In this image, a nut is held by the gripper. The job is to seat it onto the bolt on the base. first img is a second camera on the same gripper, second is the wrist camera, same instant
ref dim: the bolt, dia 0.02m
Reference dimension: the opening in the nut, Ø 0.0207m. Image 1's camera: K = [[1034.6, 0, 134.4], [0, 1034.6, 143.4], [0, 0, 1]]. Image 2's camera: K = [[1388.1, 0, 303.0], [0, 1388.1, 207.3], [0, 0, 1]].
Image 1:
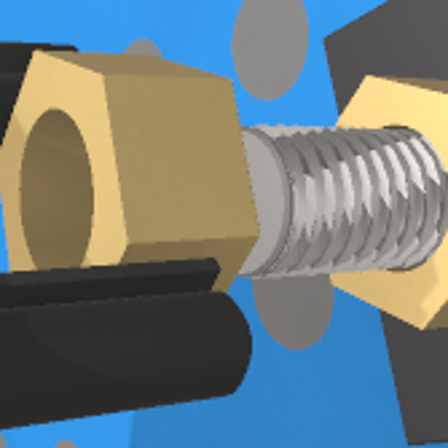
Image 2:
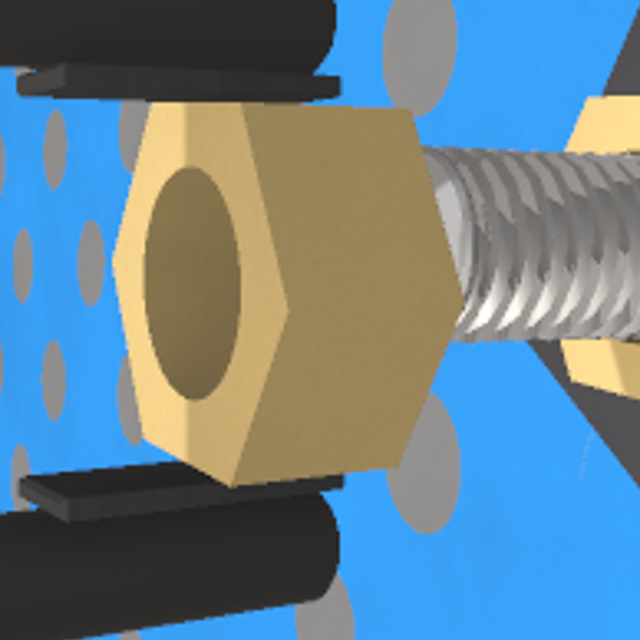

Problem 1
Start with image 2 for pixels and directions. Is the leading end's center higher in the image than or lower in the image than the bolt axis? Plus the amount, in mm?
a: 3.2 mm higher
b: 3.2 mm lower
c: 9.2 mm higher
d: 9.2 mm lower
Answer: b
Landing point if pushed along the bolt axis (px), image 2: [417, 277]
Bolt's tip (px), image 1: [237, 201]
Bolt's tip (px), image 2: [412, 244]
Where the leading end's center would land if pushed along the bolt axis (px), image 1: [222, 191]
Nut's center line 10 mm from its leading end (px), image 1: [106, 194]
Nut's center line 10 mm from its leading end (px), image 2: [258, 280]
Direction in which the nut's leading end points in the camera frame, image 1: [0.87, 0.00, 0.49]
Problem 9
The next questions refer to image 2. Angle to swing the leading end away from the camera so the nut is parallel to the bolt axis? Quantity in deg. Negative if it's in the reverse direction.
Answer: -2.2
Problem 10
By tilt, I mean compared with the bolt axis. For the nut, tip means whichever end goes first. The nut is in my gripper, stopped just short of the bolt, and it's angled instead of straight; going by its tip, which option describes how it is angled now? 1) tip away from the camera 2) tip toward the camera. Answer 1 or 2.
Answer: 1
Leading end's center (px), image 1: [176, 192]
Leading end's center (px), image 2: [352, 277]
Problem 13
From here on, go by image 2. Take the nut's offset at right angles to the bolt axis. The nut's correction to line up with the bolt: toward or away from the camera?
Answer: Away
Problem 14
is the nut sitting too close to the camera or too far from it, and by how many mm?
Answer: too close to the camera, 1.0 mm
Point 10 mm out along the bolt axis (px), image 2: [322, 243]
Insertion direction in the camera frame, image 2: [0.89, 0.02, 0.45]
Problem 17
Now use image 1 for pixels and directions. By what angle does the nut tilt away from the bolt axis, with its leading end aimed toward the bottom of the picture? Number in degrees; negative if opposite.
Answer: -0.8
